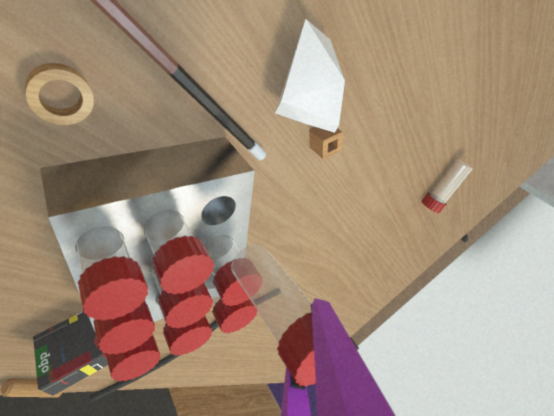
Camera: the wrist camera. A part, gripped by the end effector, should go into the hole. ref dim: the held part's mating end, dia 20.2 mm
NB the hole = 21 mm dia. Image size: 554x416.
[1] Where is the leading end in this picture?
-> [249, 260]
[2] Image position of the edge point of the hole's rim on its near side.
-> [211, 199]
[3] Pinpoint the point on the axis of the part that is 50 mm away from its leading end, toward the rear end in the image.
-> [305, 336]
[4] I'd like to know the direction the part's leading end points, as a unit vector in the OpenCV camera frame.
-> [-0.50, -0.48, 0.72]
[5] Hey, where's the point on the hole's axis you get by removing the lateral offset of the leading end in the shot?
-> [249, 257]
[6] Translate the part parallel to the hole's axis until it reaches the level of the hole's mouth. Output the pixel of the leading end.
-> [218, 213]
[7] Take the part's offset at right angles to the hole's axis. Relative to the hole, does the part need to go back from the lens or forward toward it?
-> Forward toward the lens, 1.4 mm.
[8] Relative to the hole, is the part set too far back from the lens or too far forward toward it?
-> Too far back from the lens, 1.4 mm.
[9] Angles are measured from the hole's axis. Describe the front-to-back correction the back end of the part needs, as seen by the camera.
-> Leaning away from the camera
